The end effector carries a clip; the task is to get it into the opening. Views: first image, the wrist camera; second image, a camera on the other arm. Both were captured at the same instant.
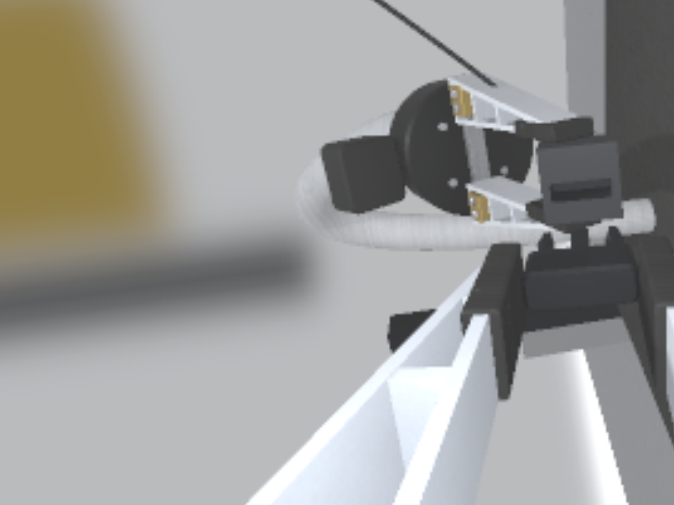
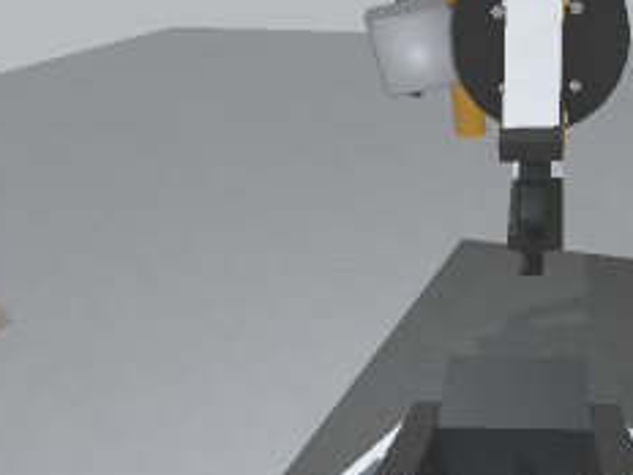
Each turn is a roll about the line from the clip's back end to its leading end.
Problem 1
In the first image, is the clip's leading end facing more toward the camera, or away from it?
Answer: Away
